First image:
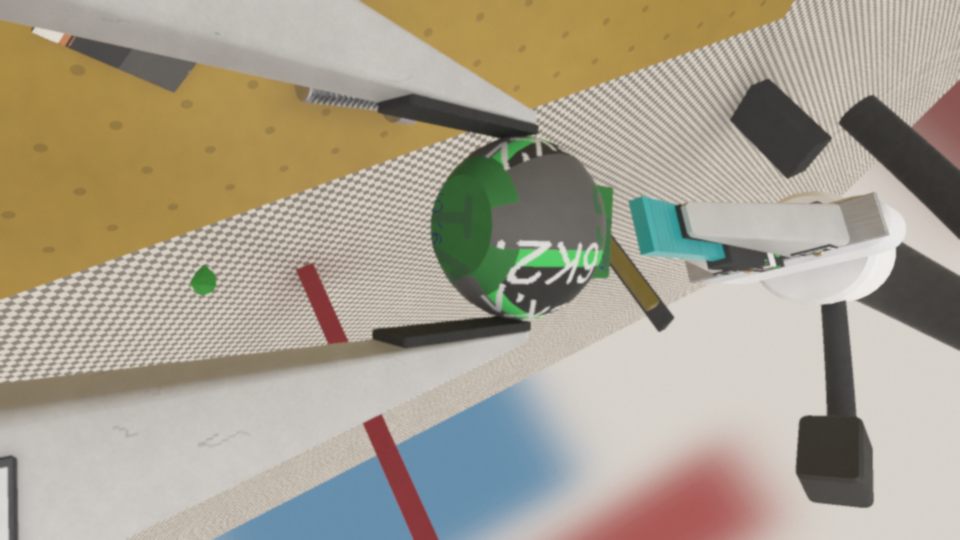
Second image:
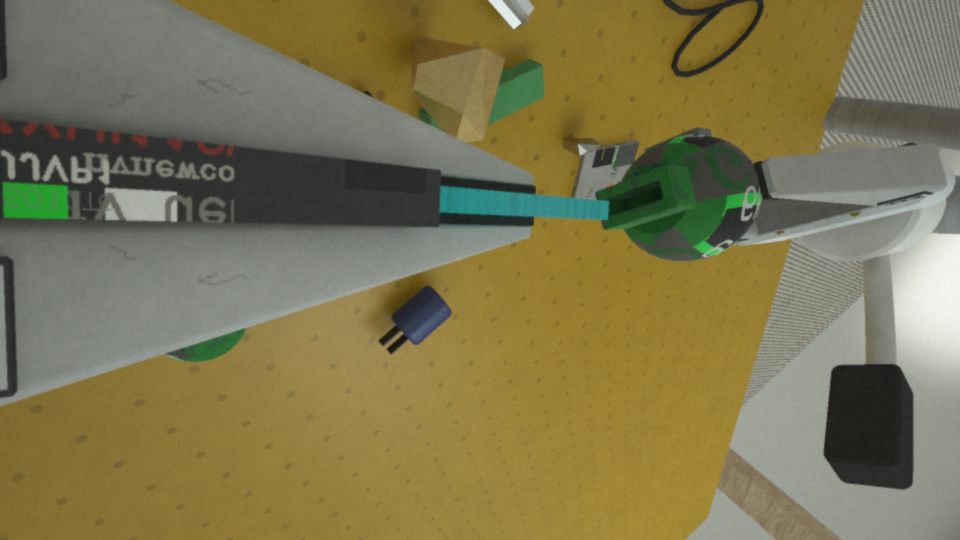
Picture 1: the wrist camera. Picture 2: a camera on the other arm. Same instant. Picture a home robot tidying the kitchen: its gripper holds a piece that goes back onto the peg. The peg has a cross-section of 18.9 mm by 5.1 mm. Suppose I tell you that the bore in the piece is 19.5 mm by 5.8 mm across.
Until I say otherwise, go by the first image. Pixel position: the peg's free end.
[641, 225]

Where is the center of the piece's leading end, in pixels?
[593, 232]

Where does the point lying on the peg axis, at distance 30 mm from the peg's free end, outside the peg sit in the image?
[591, 217]

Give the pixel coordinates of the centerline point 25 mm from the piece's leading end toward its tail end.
[540, 229]

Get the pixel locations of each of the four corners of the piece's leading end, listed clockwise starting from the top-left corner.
[577, 188], [614, 187], [609, 278], [573, 275]

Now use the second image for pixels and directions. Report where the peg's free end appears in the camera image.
[579, 209]

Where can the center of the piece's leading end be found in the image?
[633, 199]

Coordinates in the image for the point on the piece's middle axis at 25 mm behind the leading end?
[674, 199]

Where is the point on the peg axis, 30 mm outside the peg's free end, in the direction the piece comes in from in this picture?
[635, 213]

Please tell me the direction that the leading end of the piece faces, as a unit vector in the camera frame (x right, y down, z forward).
[-0.73, 0.08, -0.68]

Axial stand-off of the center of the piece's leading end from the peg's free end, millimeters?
23.6 mm

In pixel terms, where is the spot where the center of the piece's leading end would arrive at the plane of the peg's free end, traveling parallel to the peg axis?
[588, 194]

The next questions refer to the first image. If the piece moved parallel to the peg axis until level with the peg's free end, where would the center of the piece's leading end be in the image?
[631, 237]

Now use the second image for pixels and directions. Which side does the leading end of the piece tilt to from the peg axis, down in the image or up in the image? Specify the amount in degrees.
3 degrees down

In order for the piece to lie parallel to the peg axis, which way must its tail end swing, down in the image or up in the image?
down

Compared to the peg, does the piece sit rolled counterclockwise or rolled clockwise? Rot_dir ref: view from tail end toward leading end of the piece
clockwise

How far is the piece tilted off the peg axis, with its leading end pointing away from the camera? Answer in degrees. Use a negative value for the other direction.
+1

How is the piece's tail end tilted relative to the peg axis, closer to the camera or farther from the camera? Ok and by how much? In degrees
1 degree closer

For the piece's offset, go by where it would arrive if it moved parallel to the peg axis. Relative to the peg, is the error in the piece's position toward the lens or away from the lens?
Toward the lens

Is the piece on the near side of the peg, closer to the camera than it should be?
Yes

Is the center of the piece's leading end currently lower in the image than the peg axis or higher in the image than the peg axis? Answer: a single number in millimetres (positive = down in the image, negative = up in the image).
-4.3

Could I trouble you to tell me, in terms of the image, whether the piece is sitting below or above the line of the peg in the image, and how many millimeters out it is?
Above, 4.3 mm

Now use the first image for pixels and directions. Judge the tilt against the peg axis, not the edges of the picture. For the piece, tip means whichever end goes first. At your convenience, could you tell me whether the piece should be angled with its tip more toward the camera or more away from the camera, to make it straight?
Away
